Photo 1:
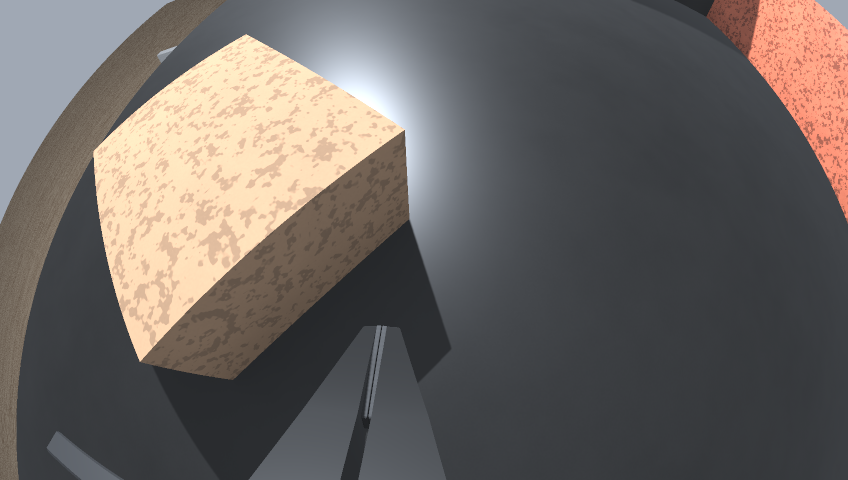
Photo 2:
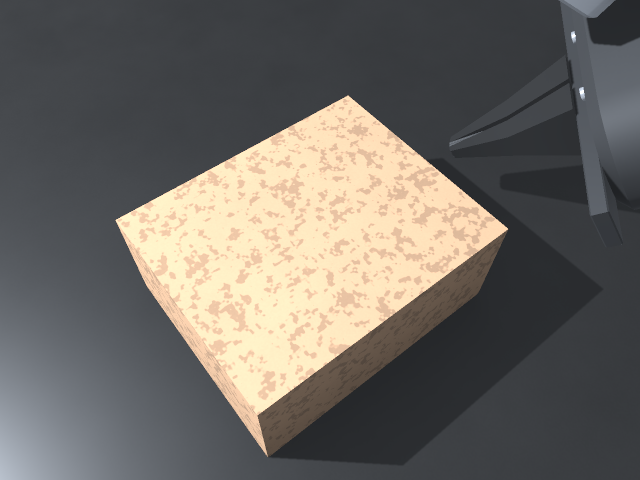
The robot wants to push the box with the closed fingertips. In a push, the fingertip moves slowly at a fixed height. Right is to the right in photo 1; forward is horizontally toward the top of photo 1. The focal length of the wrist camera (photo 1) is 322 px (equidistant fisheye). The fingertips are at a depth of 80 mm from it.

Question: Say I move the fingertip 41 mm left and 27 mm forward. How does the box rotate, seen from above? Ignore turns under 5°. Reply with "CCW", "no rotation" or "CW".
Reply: no rotation
